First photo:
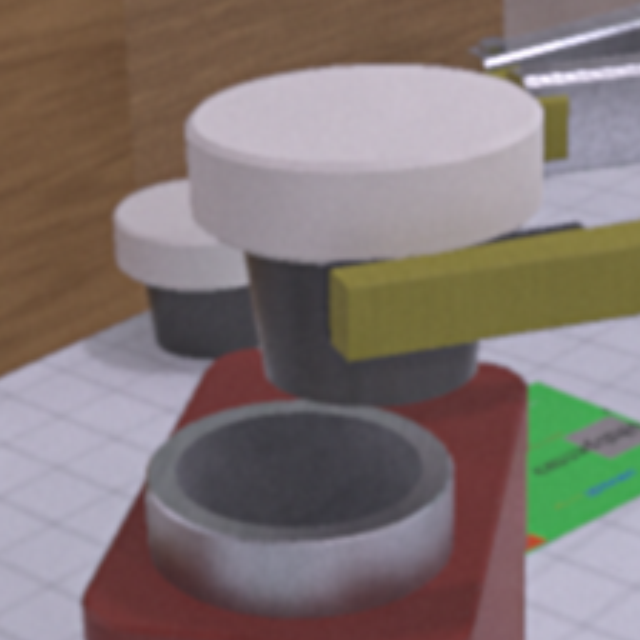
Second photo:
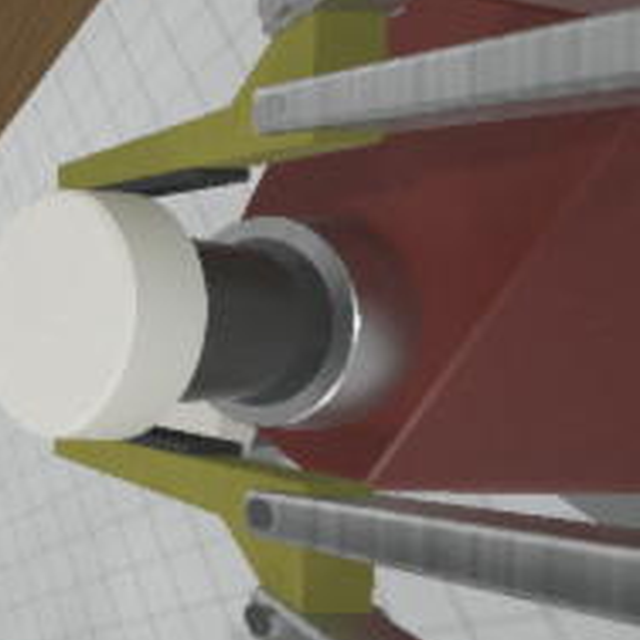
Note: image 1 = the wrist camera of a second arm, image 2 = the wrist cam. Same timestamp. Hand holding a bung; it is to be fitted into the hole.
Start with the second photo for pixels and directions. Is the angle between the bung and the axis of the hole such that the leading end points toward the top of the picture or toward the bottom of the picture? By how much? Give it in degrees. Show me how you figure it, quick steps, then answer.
Leading end at [230, 322]
30 mm back along its center line: [72, 314]
If it were straight, that would be at [71, 321]
The difference has a component of 6.5 px toward the top of the picture
At about 5.32 px/mm, that's 6.5 / 5.32 = 1.2 mm
Its tail end leans asin(1.2 / 30) = 2° that way, so its leading end points toward the bottom of the picture
So: 2° down
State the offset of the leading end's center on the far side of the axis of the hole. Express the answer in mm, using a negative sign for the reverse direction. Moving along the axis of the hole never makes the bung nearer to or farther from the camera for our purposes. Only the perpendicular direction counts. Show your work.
The second photo: leading end at [230, 322], hole at [252, 321]
The first photo: leading end at [370, 364], hole at [298, 466]
Let g be the gap along the axis, d the offset away from the second photo's camera, and s the offset downward in the second photo
s ≈ 0.2 mm
In the second photo it looks 3.1 mm out along the axis: 0.75 g + 0.66 d = 3.1
In the first photo it looks 10.3 mm across the axis (right is positive): -0.94 d + 0.33 s = 10.3
Solving: g = 13.7 mm, d = -10.9 mm
So: -10.9
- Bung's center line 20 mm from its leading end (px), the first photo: [366, 225]
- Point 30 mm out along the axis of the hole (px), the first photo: [291, 264]
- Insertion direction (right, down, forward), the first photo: [0.06, 0.91, 0.40]
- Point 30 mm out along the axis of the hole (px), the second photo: [103, 320]
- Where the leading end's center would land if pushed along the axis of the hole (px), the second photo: [302, 323]
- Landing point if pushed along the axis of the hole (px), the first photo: [372, 453]
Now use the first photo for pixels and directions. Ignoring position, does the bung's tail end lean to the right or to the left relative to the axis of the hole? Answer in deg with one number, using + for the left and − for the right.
1
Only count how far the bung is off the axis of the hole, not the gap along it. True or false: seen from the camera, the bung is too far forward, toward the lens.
False
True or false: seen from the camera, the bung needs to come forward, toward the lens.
True
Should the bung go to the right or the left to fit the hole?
It should go to the left.
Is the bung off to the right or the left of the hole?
It's off to the right.
